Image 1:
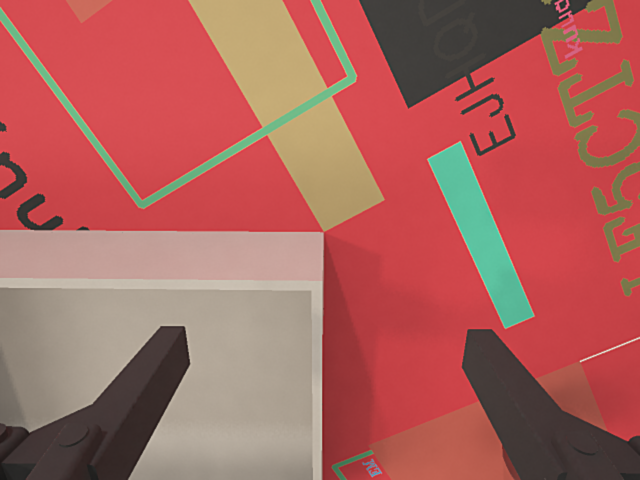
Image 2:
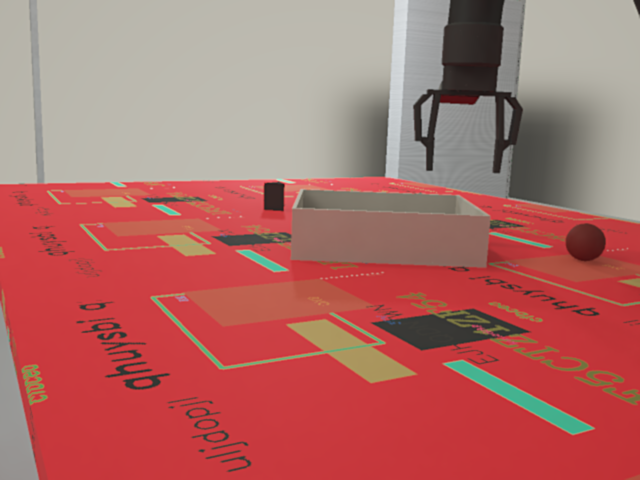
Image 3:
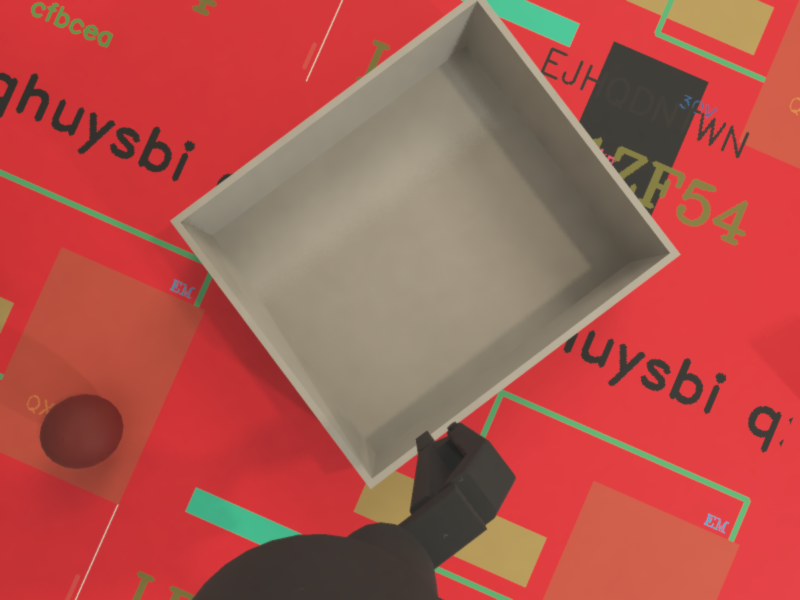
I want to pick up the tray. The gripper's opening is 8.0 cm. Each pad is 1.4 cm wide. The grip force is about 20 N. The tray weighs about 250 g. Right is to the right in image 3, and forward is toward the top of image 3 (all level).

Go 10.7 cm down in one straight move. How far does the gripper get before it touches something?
About 3.1 cm
